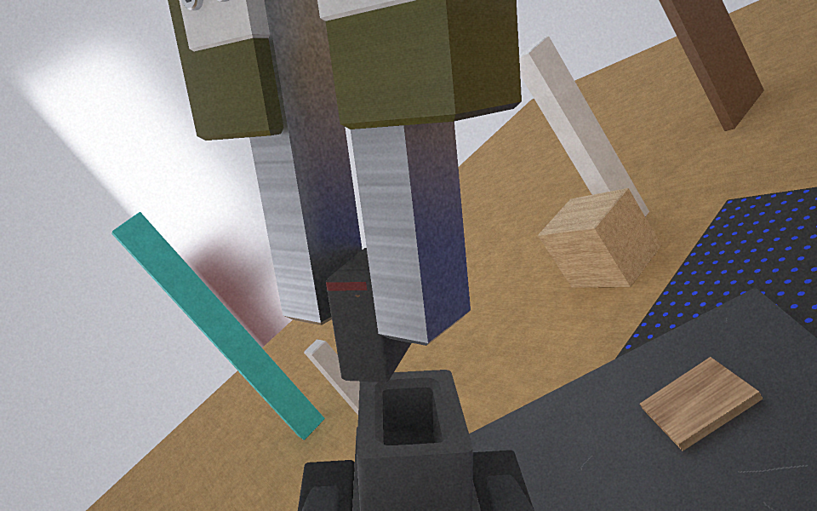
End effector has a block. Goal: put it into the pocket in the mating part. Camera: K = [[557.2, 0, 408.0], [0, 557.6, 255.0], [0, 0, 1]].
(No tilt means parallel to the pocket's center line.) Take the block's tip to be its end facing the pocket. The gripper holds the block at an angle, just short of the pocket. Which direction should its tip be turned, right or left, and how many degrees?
Left, 5 degrees
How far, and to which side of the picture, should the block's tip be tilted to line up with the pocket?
5° to the left
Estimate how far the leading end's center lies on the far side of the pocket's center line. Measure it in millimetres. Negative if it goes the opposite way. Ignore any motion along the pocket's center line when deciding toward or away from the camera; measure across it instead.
3
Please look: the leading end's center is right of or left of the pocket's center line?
Left
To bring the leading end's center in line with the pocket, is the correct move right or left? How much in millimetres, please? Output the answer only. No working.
5 mm right
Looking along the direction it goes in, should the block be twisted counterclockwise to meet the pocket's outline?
Yes.
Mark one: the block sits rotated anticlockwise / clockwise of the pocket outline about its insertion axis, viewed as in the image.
clockwise
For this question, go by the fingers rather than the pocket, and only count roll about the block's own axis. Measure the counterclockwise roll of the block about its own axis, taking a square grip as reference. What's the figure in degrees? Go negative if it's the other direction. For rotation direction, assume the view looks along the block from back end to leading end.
18
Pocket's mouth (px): (409, 408)
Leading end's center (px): (381, 358)
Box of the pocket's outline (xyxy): [381, 380, 443, 441]
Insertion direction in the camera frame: [0.02, 0.96, 0.28]
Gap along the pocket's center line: 10 mm
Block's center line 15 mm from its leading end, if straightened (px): (378, 288)
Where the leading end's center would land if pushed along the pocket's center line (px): (383, 401)
